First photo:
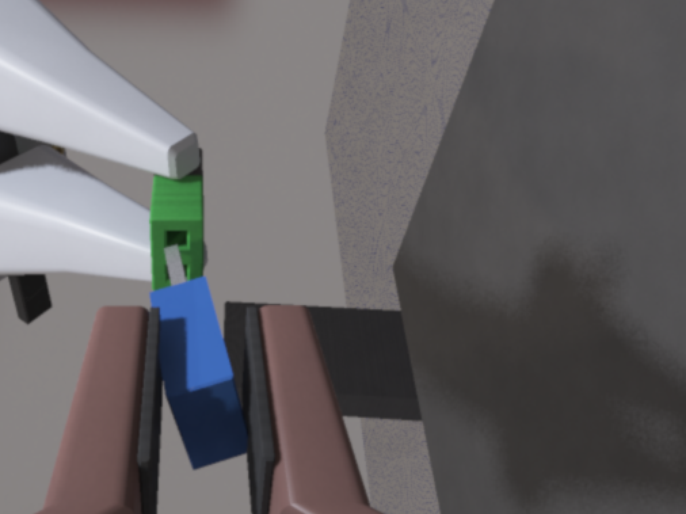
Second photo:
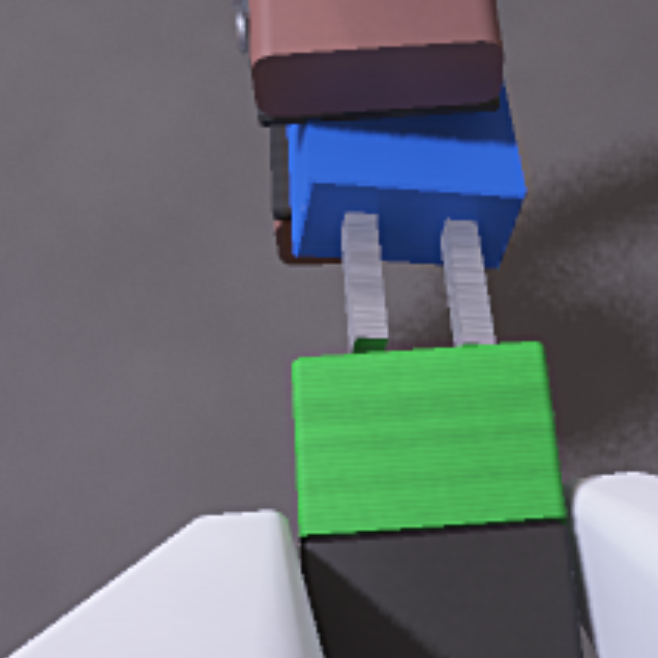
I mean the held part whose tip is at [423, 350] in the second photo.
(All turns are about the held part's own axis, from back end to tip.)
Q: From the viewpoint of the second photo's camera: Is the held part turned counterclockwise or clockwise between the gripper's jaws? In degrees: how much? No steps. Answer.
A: Clockwise, 12°
